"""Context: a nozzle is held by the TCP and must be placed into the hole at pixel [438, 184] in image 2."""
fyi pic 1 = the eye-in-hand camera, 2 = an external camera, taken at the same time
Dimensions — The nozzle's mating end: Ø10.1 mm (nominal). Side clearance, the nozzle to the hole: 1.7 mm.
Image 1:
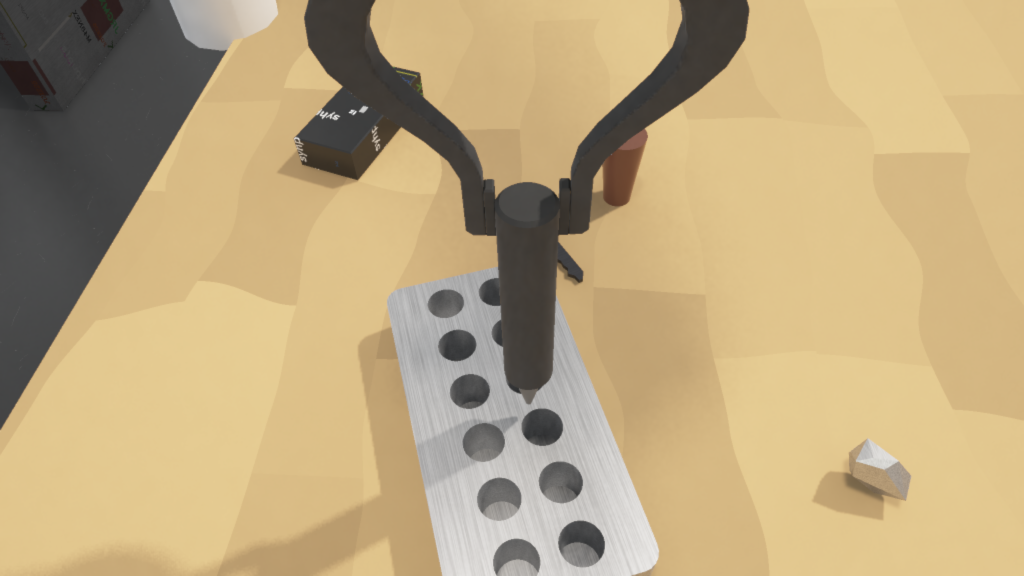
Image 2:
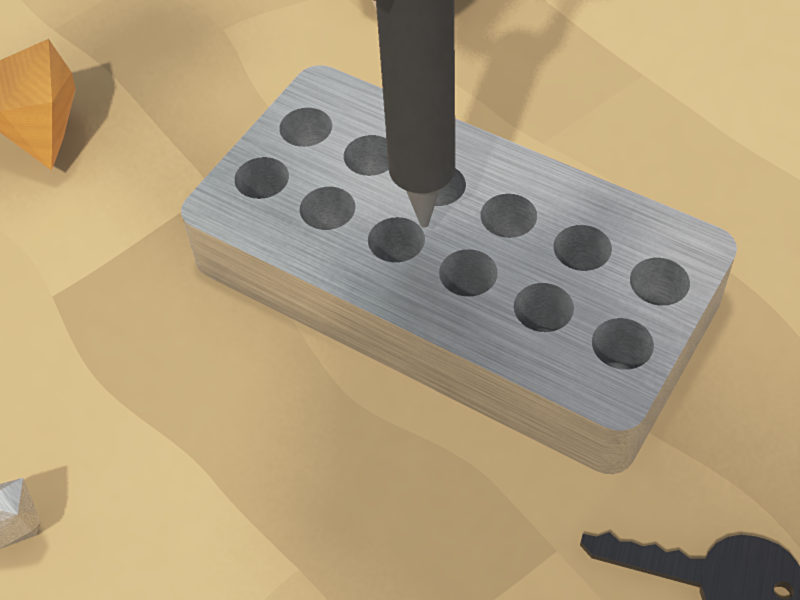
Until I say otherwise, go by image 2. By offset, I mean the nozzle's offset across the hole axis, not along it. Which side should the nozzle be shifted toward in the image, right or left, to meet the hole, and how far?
Right, 3.5 mm
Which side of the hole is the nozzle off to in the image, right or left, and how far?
Left, 3.5 mm
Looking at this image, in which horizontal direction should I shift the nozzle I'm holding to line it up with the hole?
To the right.
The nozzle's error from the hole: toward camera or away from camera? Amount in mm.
Toward camera, 17.6 mm.
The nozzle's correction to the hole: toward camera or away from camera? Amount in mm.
Away from camera, 17.6 mm.
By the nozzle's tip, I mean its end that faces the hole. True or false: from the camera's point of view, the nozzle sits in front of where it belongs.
True
